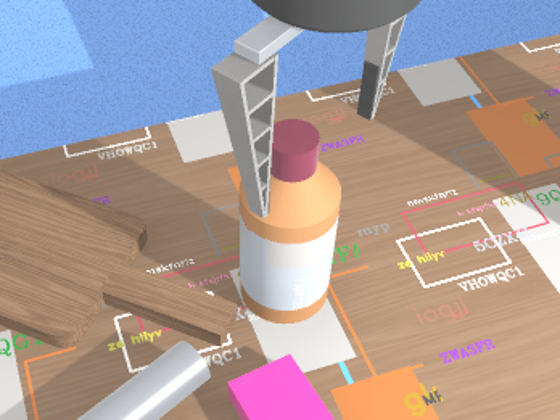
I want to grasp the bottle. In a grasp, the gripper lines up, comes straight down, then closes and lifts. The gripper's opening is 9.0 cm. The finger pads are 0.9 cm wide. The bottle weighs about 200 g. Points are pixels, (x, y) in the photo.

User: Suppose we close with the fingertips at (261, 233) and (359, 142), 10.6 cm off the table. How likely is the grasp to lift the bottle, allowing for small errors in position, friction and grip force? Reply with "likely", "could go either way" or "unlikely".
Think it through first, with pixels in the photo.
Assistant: Way in: clear.
The fingers overlap it by 2.6 cm from their tips.
They meet a corner or a slope.
That's too steep for friction to hold.
Answer: unlikely
